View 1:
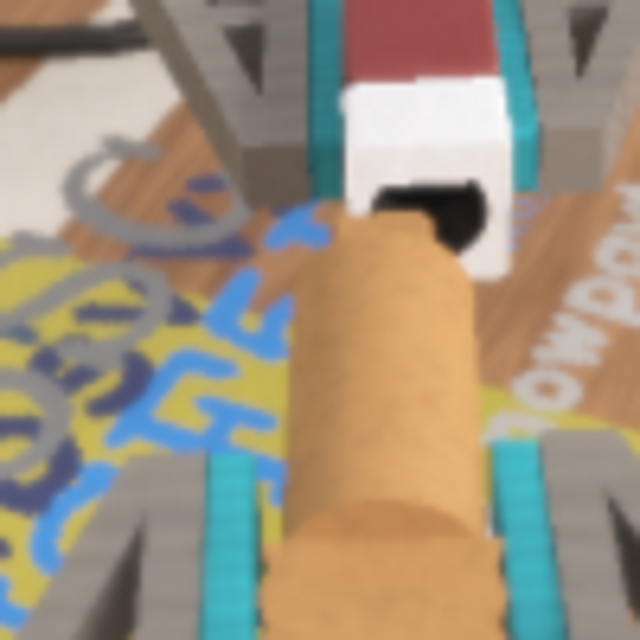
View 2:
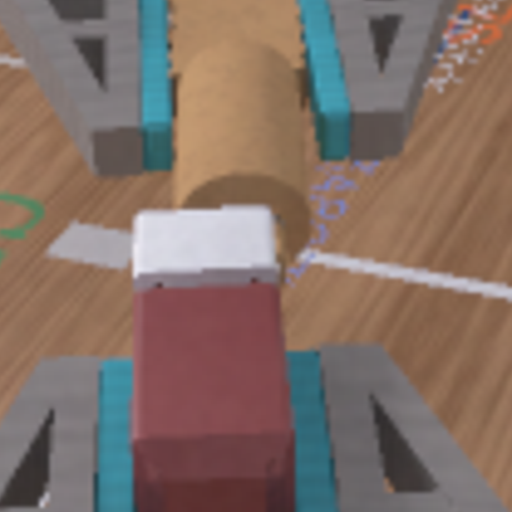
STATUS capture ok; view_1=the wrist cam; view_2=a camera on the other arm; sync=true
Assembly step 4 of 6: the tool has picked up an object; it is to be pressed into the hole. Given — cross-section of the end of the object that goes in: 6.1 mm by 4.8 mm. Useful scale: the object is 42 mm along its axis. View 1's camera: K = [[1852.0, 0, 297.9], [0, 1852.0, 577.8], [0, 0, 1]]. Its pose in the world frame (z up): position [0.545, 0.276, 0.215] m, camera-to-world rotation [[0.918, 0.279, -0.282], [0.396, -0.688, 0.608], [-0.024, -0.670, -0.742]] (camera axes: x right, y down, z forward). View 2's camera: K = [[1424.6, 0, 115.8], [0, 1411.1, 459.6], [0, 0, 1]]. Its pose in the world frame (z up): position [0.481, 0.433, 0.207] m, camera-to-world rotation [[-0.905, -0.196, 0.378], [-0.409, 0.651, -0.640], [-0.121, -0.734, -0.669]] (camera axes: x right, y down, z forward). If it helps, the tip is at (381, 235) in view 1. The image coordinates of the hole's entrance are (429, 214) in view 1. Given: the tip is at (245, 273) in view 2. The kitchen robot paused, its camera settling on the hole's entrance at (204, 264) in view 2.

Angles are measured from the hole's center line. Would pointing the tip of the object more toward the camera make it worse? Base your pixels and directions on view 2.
Yes
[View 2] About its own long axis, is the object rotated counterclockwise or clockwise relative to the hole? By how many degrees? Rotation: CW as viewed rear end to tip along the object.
clockwise, 1°
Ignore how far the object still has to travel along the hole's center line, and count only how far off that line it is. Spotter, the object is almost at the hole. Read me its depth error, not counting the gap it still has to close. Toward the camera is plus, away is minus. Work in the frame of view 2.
-1 mm
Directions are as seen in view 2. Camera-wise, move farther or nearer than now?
Nearer
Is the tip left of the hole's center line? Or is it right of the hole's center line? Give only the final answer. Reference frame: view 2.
right
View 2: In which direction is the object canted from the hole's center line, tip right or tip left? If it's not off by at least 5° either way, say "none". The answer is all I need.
none
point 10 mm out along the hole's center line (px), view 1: (437, 322)
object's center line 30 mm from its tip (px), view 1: (383, 627)
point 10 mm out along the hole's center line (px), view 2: (201, 184)
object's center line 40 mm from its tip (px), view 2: (235, 17)
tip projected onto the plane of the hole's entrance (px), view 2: (245, 275)
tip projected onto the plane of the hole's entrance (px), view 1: (381, 233)
